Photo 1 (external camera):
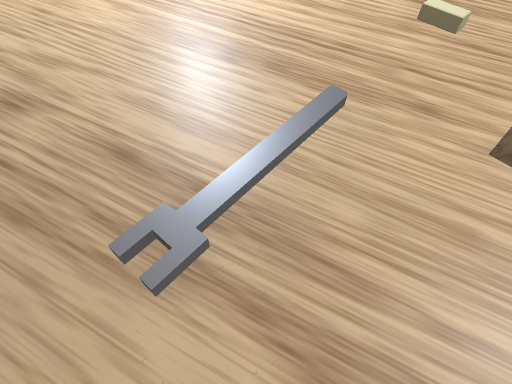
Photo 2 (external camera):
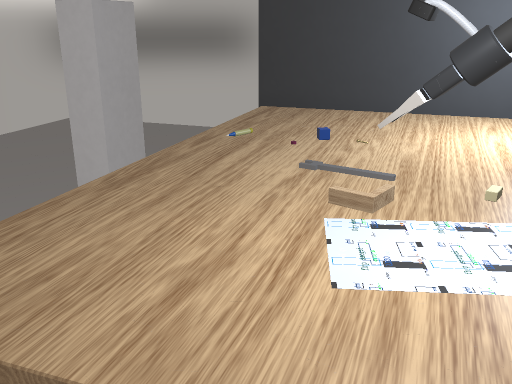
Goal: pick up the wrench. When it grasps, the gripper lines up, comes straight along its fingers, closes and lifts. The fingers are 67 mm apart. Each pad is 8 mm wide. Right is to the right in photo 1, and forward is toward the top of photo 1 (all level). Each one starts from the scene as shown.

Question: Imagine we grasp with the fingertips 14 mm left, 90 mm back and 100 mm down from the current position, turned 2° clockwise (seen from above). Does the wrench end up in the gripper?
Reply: No.

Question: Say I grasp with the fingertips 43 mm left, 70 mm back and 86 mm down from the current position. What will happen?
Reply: The fingers miss it, and close on air.

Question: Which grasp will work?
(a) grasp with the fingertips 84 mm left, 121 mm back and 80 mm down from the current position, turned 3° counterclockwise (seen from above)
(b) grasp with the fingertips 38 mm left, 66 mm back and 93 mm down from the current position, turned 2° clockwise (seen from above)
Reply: (b)
